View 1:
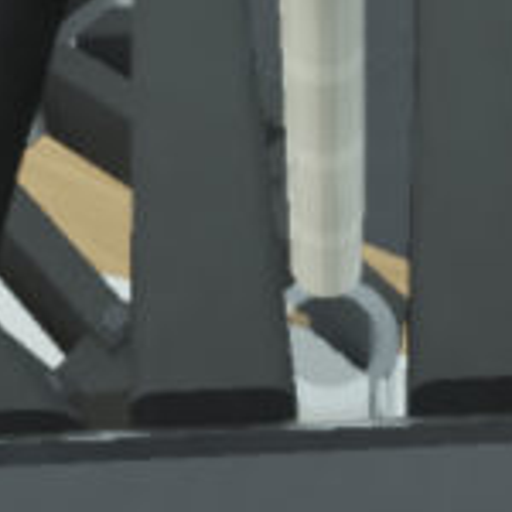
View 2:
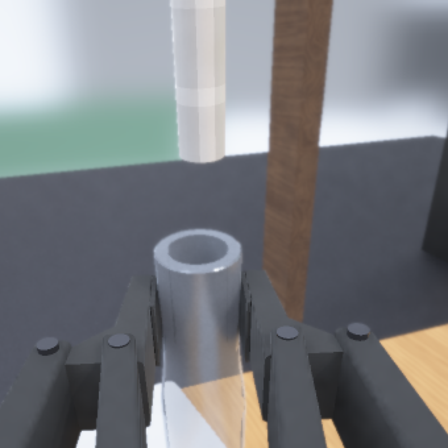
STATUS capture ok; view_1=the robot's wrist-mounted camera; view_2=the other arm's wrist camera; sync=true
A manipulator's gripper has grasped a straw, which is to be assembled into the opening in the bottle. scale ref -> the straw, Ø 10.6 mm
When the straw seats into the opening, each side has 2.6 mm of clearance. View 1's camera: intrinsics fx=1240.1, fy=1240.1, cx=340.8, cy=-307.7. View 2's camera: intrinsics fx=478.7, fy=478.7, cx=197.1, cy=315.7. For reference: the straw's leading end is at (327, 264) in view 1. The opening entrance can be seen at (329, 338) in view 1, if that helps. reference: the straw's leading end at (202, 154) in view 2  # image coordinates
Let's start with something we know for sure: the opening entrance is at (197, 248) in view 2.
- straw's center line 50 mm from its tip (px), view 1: (322, 31)
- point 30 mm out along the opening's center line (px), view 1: (327, 224)
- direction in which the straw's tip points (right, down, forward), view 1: [0.01, 0.85, 0.53]
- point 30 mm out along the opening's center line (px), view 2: (193, 129)
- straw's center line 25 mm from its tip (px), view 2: (198, 29)
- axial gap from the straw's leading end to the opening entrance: 23.8 mm
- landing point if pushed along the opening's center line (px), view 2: (204, 245)
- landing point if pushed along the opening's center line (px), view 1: (329, 353)
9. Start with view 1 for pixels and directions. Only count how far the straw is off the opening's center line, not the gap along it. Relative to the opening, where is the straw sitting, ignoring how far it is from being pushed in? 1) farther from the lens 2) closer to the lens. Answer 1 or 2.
2
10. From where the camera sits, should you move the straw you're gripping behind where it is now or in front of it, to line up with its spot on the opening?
Behind
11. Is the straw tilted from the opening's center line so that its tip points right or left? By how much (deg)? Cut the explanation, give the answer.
0 degrees
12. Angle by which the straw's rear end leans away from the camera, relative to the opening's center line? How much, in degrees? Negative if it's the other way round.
0
